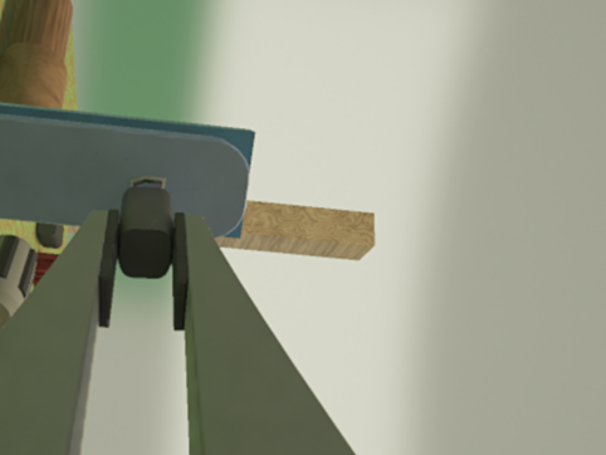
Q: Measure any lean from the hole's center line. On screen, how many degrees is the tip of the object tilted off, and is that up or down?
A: 6°, up
